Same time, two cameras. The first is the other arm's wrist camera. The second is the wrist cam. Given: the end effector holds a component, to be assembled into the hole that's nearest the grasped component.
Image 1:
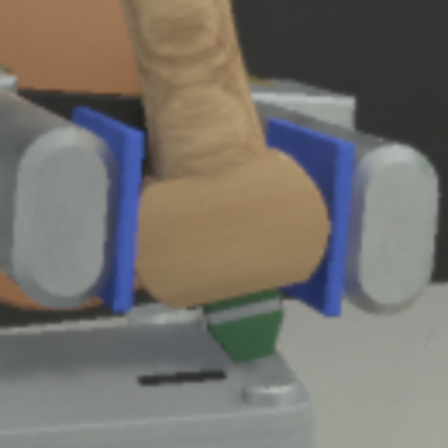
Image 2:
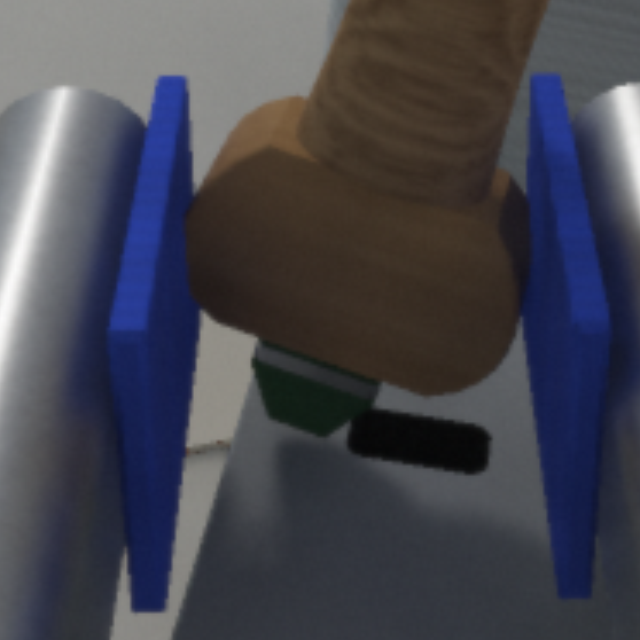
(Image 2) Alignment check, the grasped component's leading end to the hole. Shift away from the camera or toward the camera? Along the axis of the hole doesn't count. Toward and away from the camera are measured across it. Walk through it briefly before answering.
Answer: Image 2: bottom at (299, 419), hole at (419, 440)
Image 1: bottom at (253, 357), hole at (181, 377)
Let g be the gap along the axis, d the offset away from image 2's camera, and s the offset to the right in image 2
s ≈ -9.7 mm
In image 2 it looks 0.1 mm out along the axis: 0.76 g + 0.64 d + 0.03 s = 0.1
In image 1 it looks 2.2 mm out along the axis: 0.97 g - 0.22 d - 0.03 s = 2.2
Solving: g = 1.7 mm, d = -1.4 mm
Final answer: away
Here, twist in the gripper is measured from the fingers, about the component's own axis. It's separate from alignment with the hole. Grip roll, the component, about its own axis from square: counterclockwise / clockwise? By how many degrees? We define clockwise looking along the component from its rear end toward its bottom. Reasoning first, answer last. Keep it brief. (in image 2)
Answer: Across its bottom, its midline runs from (269, 408) to (329, 429)
Square in the fingers, that would run from (268, 412) to (330, 425)
So it's rolled about 12° clockwise
Final answer: clockwise, 12°
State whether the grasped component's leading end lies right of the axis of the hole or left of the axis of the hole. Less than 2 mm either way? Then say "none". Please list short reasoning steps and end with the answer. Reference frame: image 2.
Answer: Bottom at (299, 419), hole at (419, 440)
Gap along the axis ≈ 1.6 mm
Pushed straight in, it lands at (297, 435)
Its miss has a component of 121.2 px left
Scale that way ≈ 12.53 px/mm
Offset = 121.2 / 12.53 = 9.7 mm
Final answer: left
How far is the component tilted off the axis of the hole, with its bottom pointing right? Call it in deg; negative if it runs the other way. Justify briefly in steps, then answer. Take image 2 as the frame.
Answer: Bottom at (299, 419)
30 mm back along its center line: (410, 108)
If it were straight, that would be at (340, 93)
The difference has a component of 71.7 px right
At about 13.99 px/mm, that's 71.7 / 13.99 = 5.1 mm
Its rear end leans asin(5.1 / 30) = 10° that way, so its bottom points left
Final answer: -10
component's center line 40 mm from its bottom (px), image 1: (187, 55)
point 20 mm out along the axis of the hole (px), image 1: (174, 223)
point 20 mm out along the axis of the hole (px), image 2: (453, 235)
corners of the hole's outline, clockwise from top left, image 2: (354, 404), (492, 427), (486, 477), (343, 453)
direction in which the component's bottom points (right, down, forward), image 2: [-0.32, 0.83, 0.45]
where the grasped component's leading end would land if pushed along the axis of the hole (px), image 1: (254, 369)
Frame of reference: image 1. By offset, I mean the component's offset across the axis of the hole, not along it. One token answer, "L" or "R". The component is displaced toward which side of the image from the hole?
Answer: R
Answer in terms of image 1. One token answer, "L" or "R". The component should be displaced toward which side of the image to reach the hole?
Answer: L
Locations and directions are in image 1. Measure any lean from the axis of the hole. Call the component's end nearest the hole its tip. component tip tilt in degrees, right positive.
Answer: 10
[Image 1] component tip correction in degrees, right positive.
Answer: -10
